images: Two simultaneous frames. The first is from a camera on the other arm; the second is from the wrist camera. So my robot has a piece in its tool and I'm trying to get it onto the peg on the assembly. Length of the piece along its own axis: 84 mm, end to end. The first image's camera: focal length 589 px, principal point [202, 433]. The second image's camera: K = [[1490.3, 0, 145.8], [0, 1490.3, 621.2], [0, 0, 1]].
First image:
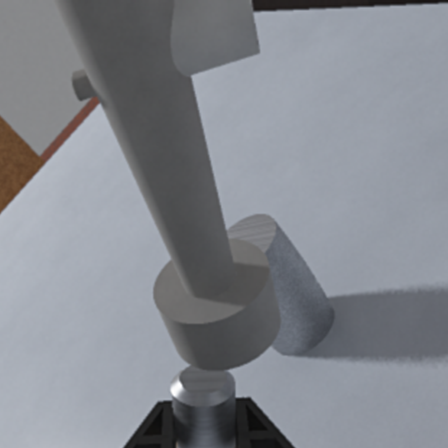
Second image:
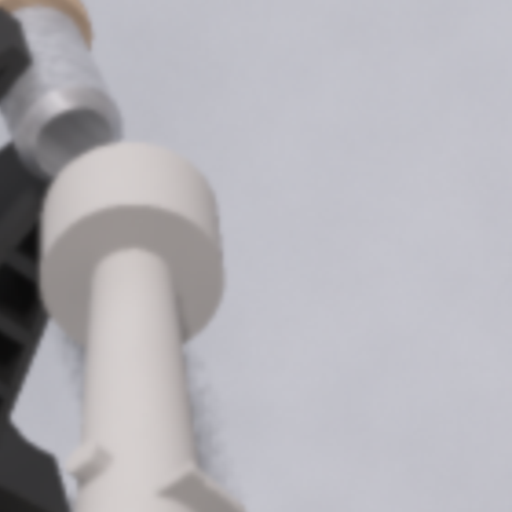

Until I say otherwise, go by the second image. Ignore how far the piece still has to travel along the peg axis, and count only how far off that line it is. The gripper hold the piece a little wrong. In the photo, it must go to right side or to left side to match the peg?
Left side

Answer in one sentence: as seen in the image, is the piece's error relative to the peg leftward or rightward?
Its error is rightward.

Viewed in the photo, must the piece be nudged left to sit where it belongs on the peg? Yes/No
Yes

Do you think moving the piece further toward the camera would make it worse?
No

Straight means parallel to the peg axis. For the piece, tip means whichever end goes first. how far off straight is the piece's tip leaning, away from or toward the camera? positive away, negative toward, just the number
+9°

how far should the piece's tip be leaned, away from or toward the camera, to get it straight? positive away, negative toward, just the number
-9°

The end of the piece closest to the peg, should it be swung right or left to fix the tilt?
It should be swung left.

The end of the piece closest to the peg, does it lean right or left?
It leans right.

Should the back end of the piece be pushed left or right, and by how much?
Right, 13°
